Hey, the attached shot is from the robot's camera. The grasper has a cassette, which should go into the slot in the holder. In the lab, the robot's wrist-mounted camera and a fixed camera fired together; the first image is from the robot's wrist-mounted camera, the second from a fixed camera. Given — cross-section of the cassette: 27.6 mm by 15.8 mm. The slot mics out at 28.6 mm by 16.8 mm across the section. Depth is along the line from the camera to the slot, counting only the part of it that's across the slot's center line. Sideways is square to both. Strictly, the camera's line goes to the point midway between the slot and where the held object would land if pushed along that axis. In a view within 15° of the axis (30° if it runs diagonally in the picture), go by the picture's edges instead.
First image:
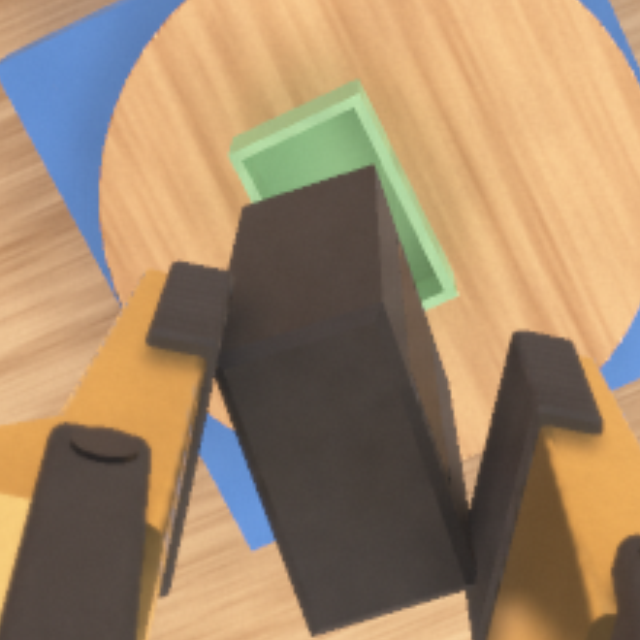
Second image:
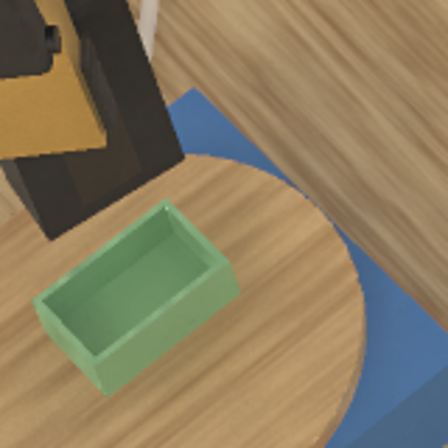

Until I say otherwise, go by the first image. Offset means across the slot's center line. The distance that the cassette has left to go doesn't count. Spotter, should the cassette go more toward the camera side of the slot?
No
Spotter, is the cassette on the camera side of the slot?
Yes
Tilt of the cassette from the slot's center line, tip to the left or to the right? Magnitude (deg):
0°
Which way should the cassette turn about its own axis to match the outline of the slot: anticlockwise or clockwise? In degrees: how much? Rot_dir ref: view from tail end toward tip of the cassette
anticlockwise, 7°
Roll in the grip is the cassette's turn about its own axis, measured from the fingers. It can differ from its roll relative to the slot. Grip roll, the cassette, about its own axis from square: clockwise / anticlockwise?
anticlockwise
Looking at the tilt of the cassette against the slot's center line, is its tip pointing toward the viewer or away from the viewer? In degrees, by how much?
0°
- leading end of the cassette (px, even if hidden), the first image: (346, 292)
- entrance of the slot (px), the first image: (344, 226)
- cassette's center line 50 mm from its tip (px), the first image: (346, 468)
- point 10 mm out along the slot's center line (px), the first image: (343, 246)
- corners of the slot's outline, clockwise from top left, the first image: (241, 160), (354, 107), (444, 291), (334, 341)
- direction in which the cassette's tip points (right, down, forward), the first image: [0.00, -0.22, 0.97]
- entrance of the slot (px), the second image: (130, 281)
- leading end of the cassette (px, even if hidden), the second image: (98, 174)
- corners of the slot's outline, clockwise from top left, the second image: (41, 300), (164, 206), (219, 261), (95, 357)
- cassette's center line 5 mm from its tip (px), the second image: (91, 158)
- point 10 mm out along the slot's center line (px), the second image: (118, 252)
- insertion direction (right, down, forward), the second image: [0.14, 0.61, 0.78]
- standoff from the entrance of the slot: 35.4 mm
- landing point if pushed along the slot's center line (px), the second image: (141, 279)
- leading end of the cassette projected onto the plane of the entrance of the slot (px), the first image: (347, 212)
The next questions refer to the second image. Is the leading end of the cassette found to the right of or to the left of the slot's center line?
right
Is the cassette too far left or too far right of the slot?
right
